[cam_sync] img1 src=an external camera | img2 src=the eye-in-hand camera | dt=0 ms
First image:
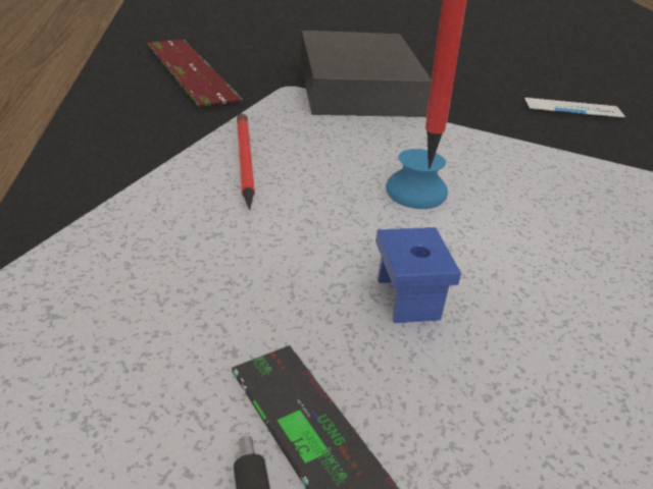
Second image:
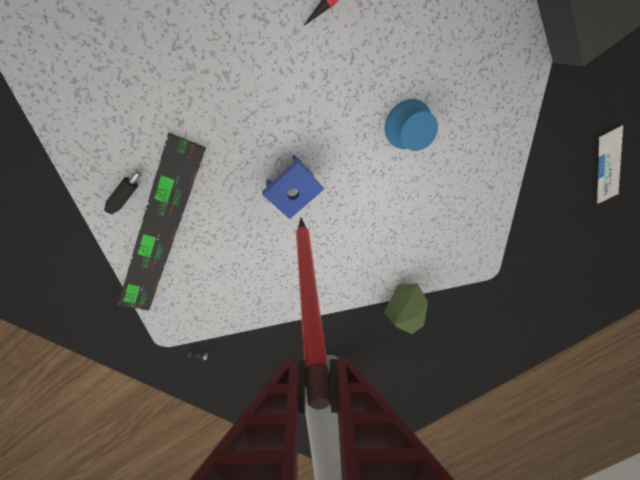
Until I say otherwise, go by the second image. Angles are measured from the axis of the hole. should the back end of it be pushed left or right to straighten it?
right
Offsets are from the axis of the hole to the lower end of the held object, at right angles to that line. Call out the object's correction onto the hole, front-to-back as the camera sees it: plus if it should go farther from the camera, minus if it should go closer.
+3 mm
